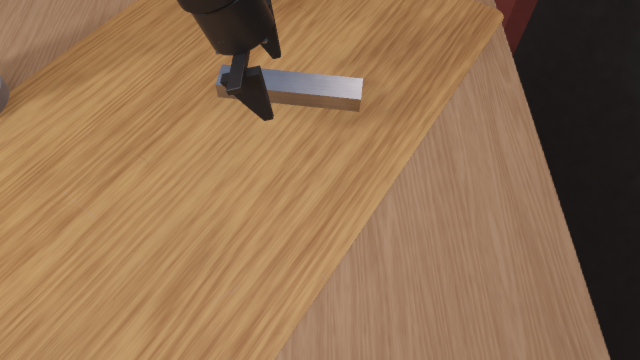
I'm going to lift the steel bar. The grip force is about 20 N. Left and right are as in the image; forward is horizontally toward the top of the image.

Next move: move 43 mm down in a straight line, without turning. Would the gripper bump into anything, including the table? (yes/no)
yes
